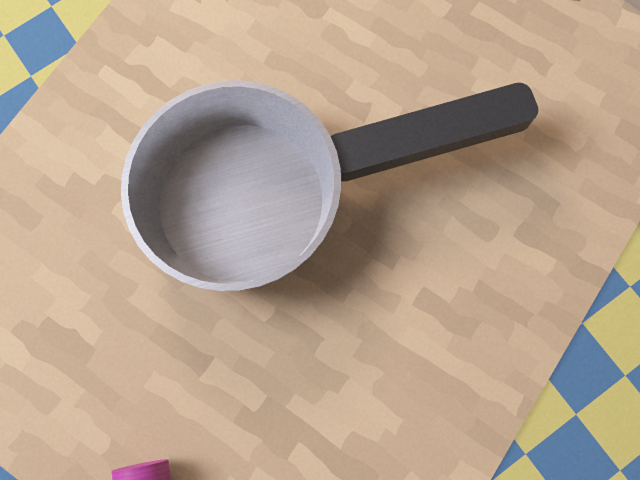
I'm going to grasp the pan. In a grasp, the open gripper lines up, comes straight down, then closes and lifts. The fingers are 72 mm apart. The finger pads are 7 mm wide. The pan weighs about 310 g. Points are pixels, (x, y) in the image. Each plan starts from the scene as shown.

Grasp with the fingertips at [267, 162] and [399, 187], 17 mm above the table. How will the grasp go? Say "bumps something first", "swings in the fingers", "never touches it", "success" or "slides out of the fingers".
swings in the fingers

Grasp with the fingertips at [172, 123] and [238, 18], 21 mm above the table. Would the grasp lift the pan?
No.
